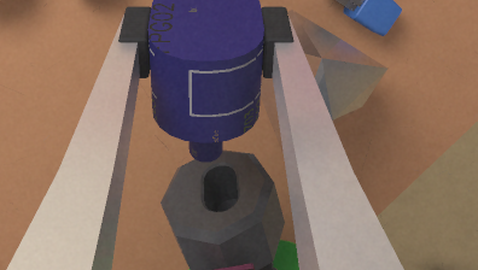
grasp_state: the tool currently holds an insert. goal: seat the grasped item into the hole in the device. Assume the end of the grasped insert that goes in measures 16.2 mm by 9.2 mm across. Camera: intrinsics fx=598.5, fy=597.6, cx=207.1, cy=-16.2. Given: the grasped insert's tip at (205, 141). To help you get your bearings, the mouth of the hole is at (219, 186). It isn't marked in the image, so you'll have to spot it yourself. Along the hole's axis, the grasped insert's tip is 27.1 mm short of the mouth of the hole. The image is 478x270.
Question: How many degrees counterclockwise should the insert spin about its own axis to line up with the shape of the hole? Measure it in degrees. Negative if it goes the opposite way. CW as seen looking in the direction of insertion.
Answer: 1.1

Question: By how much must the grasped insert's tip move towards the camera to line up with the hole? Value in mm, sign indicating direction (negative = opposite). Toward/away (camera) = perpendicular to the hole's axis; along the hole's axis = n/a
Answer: -7

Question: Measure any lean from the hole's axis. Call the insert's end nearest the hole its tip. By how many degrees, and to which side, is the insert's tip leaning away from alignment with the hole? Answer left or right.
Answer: 13.8 degrees, left

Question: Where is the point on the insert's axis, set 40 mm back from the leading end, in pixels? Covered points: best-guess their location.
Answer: (206, 21)

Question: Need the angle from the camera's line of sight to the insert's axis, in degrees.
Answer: 46.3°

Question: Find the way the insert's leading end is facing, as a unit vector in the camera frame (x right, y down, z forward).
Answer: [0.00, 0.88, 0.48]

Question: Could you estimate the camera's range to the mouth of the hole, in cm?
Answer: 19.8 cm

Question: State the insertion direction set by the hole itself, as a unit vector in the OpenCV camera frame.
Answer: [0.23, 0.83, 0.51]

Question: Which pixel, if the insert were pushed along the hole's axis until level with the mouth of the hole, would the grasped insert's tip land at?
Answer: (226, 203)
